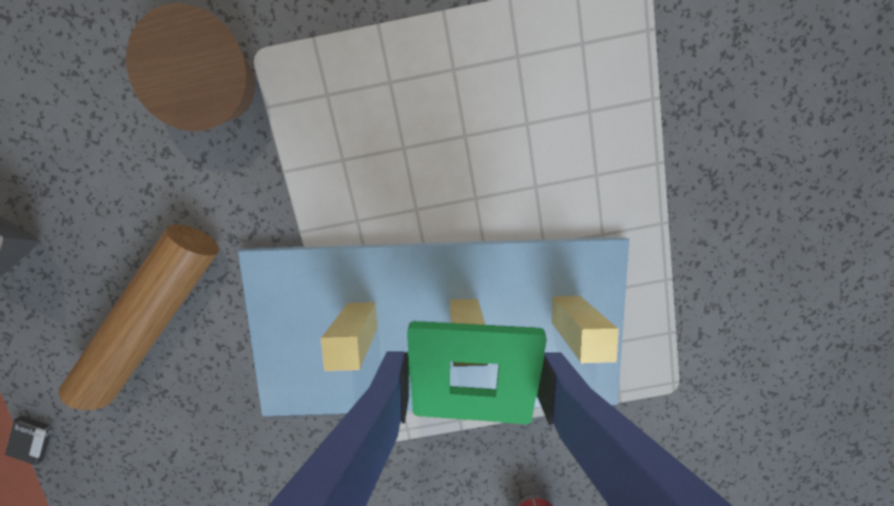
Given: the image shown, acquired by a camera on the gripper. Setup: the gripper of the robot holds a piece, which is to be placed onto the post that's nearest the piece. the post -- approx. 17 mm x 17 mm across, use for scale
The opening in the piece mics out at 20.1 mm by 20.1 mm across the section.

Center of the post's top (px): (470, 350)
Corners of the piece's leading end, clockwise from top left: (408, 319), (546, 327), (530, 415), (414, 407)
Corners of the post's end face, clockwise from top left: (451, 333), (488, 332), (488, 365), (452, 367)
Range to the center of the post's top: 18.2 cm
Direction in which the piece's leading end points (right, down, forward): [0.08, -0.51, 0.86]
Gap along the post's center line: 18 mm
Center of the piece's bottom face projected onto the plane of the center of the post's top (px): (470, 351)
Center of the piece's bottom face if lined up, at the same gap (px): (473, 369)

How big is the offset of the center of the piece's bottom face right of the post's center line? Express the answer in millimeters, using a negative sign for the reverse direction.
0

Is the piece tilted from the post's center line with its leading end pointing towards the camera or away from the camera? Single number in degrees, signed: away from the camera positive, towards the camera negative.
-18

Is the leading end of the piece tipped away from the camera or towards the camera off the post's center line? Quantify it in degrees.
18 degrees towards

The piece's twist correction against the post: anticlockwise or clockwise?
The twist correction is anticlockwise.

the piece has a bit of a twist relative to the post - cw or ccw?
cw

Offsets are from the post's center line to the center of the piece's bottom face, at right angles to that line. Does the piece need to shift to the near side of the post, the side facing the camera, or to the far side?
near

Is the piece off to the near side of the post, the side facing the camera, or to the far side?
far

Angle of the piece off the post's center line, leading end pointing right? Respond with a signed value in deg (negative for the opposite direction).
8

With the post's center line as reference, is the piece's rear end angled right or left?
Left
